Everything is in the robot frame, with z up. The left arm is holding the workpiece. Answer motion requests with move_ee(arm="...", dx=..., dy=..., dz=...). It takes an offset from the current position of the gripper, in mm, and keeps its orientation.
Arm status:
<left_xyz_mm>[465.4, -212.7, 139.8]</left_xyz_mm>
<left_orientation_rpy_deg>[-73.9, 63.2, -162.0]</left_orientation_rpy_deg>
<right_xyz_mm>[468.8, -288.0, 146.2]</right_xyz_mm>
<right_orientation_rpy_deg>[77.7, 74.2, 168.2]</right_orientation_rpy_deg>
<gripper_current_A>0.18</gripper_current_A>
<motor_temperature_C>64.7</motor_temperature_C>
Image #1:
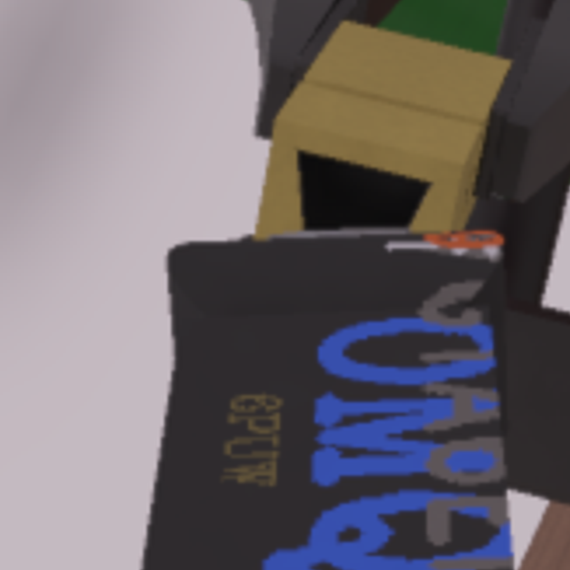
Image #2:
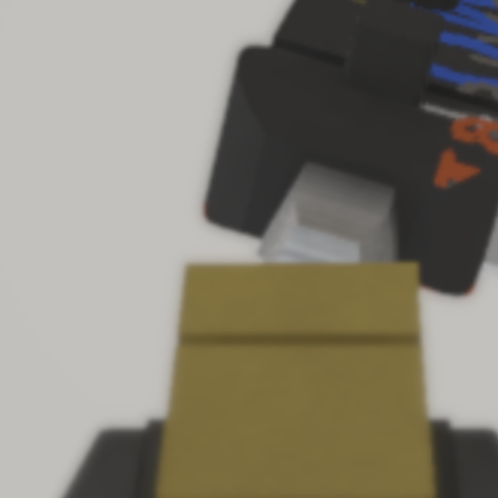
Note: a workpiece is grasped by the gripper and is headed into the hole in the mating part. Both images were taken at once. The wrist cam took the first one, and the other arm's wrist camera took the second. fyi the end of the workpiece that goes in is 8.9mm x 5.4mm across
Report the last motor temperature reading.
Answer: 64.7 C
